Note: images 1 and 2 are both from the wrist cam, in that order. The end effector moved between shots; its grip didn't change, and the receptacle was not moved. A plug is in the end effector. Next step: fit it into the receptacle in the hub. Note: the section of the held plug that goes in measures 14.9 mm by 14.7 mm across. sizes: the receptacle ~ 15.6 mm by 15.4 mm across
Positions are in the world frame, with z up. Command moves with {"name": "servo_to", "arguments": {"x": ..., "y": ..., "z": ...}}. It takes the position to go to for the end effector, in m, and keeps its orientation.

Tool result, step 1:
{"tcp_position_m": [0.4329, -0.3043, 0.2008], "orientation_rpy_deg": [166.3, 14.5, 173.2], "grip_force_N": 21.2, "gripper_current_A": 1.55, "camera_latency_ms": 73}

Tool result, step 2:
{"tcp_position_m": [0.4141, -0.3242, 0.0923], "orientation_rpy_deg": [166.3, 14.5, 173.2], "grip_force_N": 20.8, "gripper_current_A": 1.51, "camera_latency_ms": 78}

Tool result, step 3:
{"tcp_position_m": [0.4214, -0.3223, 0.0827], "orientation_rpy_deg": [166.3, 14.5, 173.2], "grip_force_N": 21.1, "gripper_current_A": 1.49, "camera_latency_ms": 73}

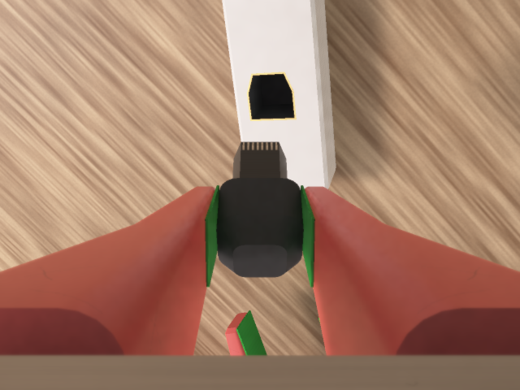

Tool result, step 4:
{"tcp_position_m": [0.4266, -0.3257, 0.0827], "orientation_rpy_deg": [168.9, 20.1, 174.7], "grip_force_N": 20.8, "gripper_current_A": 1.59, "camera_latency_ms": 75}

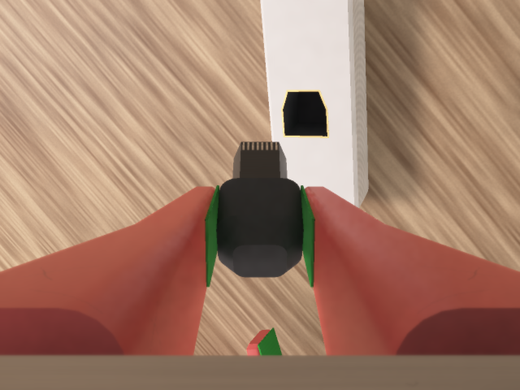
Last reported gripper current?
1.59 A
